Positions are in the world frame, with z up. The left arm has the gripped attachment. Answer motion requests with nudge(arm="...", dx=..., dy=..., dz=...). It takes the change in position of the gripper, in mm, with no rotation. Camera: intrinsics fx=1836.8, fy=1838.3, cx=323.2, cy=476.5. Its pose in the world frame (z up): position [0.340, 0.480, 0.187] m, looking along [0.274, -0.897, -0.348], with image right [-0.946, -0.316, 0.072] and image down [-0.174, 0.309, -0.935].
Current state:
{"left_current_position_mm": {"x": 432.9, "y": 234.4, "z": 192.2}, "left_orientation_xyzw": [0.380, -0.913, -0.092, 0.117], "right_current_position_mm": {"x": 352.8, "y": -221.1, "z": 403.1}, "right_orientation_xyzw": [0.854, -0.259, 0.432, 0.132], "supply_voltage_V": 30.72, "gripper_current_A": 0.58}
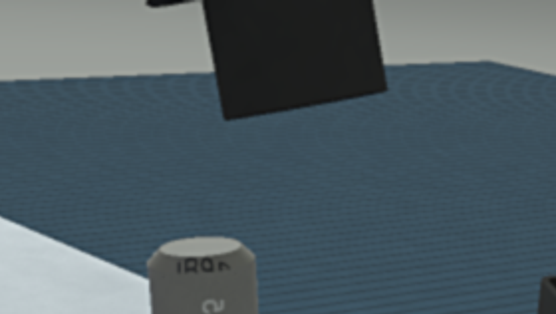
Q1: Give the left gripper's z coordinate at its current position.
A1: 192.2
